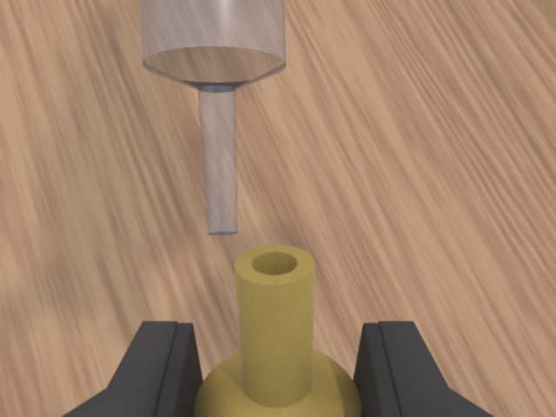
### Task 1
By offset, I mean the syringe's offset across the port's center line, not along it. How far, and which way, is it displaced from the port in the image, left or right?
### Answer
7.2 mm left
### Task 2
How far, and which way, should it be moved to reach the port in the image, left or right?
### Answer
7.2 mm right
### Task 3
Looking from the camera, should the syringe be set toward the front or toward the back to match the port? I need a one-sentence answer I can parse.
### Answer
It should be set toward the front.
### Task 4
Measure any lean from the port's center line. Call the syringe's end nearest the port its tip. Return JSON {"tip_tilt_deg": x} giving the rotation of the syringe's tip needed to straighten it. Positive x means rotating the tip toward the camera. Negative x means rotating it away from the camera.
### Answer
{"tip_tilt_deg": -18}
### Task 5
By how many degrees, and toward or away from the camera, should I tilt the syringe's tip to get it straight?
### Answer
18 degrees, away from the camera.
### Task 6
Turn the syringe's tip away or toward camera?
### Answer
away
